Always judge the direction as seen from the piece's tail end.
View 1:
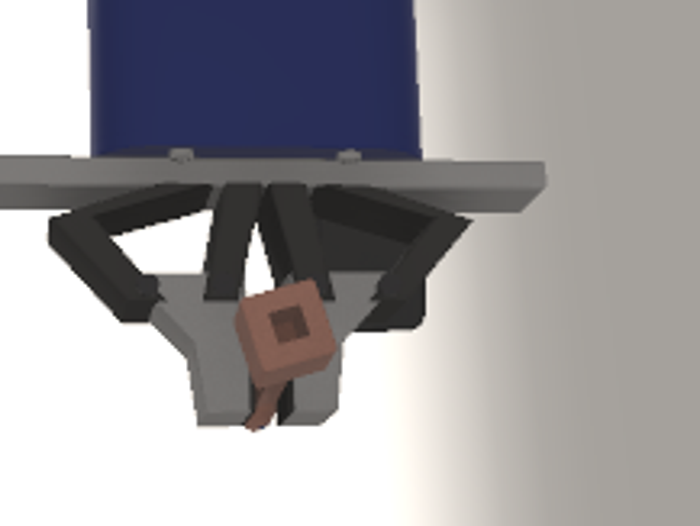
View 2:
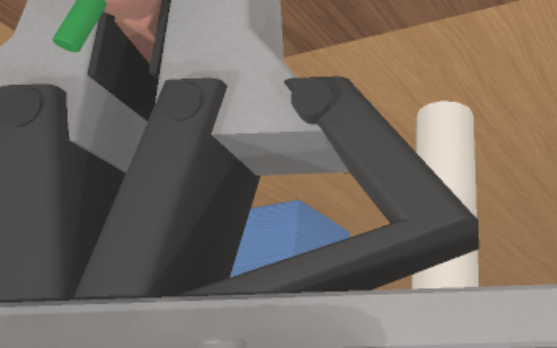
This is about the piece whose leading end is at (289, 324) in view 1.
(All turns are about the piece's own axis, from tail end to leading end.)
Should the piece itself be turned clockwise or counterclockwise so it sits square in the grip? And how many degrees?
16° counterclockwise
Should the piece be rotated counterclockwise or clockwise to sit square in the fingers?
Counterclockwise
